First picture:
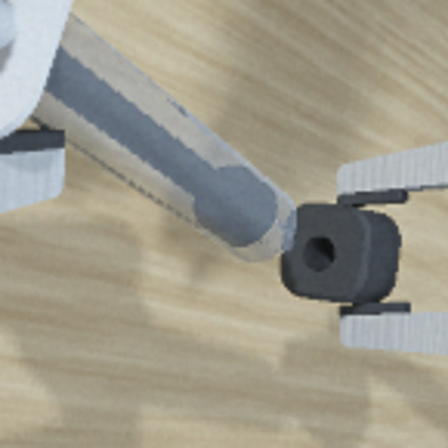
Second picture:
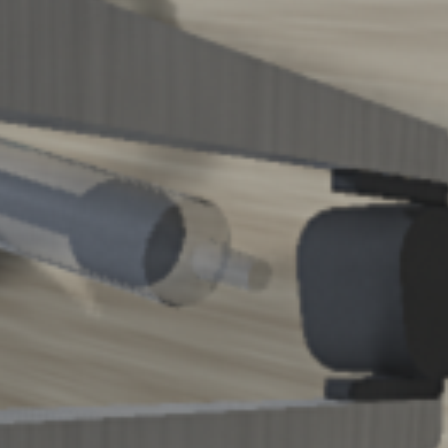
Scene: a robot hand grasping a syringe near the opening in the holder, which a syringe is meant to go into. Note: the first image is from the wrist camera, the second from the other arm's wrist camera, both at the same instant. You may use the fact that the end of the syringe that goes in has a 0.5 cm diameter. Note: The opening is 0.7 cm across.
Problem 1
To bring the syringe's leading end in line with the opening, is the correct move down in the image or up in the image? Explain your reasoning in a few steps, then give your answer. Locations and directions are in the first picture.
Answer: Tip at (284, 242), opening at (319, 253)
Gap along the axis ≈ 15.4 mm
Pushed straight in, it lands at (321, 247)
Its miss has a component of 6.3 px up in the image
Scale that way ≈ 5.12 px/mm
Offset = 6.3 / 5.12 = 1.2 mm
So: down

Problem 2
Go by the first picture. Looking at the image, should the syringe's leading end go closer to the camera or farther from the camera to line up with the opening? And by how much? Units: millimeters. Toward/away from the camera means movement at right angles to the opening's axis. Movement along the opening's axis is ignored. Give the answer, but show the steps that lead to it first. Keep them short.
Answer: The first picture: tip at (284, 242), opening at (319, 253)
The second picture: tip at (259, 276), opening at (357, 290)
Let g be the gap along the axis, d the offset away from the first picture's camera, and s the offset downward in the first picture
s ≈ -1.2 mm
In the first picture it looks 6.7 mm out along the axis: 0.45 g + 0.89 d = 6.7
In the second picture it looks 11.6 mm out along the axis: 0.73 g - 0.68 d - 0.11 s = 11.6
Solving: g = 15.4 mm, d = -0.3 mm
So: farther, 0.3 mm

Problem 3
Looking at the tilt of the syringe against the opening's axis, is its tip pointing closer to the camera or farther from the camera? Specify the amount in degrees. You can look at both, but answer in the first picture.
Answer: farther, 3 degrees

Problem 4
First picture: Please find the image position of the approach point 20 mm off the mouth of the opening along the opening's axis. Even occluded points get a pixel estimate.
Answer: (269, 247)

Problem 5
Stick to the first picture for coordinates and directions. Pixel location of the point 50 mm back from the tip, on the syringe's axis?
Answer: (155, 146)

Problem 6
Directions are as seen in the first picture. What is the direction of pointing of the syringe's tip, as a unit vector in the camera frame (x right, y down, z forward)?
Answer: [0.29, 0.38, 0.88]

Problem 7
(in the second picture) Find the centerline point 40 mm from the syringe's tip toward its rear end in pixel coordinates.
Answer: (24, 199)

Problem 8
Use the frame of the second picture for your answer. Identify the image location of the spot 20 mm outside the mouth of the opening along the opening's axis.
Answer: (236, 284)

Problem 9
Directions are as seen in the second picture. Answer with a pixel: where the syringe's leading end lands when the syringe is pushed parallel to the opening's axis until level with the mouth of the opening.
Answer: (354, 280)
